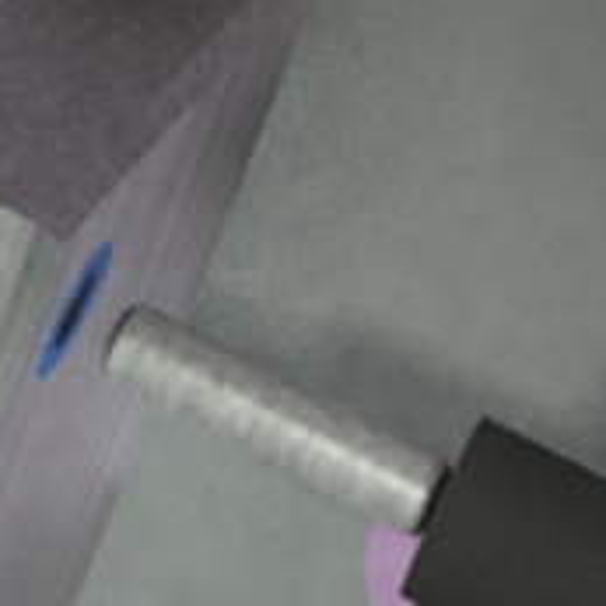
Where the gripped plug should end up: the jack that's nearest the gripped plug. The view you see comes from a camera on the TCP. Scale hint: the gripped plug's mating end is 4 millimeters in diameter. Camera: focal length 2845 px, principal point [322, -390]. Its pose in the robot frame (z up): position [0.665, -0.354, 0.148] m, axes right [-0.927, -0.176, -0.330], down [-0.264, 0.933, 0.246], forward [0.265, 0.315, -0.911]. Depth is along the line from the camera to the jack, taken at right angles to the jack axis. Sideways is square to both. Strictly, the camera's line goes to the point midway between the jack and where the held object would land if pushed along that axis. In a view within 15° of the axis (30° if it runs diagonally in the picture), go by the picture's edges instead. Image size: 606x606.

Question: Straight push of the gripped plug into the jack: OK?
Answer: Yes. It's lined up and straight, so slide it straight in.
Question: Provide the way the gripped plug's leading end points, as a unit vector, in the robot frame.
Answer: [0.99, -0.15, 0.00]
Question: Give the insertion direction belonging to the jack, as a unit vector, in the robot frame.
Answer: [0.99, -0.16, 0.00]
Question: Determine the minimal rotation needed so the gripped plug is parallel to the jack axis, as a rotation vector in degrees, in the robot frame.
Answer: [0, 0, -1]
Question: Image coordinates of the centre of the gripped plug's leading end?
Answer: [115, 334]
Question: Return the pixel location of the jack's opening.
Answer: [74, 310]
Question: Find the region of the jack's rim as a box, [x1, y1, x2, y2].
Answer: [53, 271, 96, 349]
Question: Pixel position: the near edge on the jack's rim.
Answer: [68, 306]
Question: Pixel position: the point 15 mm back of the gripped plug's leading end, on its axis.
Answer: [386, 475]
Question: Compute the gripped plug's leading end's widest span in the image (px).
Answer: 58
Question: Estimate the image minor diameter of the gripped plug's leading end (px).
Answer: 10
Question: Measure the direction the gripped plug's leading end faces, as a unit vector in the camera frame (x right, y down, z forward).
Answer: [-0.89, -0.40, 0.22]
